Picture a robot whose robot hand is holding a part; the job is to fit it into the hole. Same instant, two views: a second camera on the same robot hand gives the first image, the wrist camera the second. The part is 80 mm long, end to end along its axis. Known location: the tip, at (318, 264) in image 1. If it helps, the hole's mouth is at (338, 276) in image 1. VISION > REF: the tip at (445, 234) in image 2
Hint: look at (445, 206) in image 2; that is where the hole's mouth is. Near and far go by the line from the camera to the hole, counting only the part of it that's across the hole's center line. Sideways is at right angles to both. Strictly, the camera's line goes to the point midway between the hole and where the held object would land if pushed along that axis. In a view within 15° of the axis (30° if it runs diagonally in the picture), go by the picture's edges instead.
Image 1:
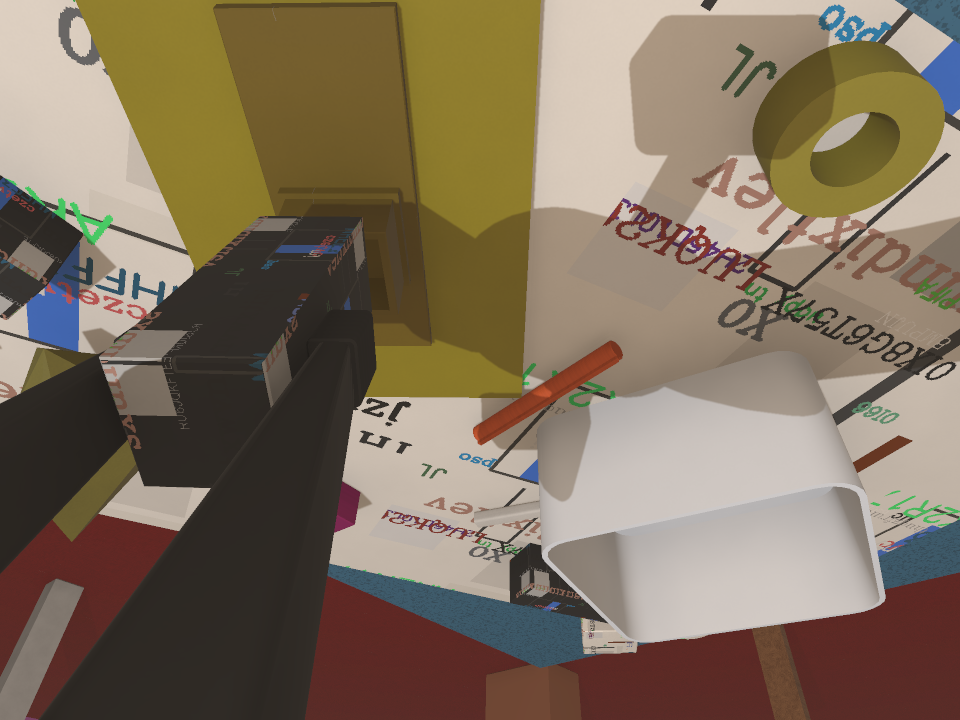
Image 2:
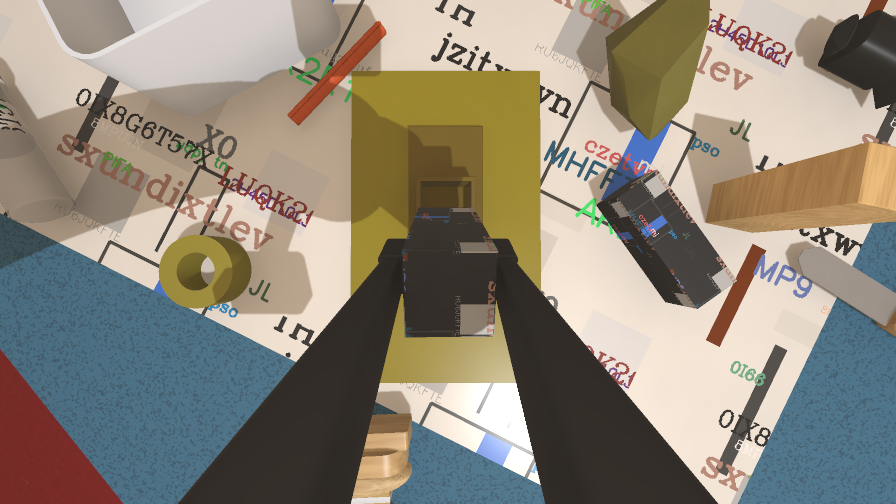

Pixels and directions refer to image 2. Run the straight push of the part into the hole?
No. Tilt the part's tail end 17.8° toward the top of the picture, pivoting on its tip. Shift the part 17.1 mm toward the top of the picture. Then slide it straight in.
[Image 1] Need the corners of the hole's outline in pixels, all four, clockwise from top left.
(282, 239), (377, 239), (389, 310), (303, 309)
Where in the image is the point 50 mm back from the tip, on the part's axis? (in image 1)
(257, 348)
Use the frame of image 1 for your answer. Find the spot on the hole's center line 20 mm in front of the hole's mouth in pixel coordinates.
(327, 319)
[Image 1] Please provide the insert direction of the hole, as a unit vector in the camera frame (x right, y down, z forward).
[0.02, -0.74, 0.67]
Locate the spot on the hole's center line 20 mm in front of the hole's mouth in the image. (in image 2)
(445, 200)
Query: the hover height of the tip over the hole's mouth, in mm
14.8 mm
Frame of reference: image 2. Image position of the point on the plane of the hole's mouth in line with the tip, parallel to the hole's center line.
(446, 235)
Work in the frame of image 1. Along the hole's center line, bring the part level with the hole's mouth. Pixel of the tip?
(328, 233)
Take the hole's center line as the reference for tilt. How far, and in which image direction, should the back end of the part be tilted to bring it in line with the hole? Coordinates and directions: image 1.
7.8° to the right
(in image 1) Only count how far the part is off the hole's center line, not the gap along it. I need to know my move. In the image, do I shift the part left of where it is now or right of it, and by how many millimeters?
Right of it, 6.7 mm
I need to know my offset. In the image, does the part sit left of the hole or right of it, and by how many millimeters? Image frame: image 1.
Left of it, 6.7 mm
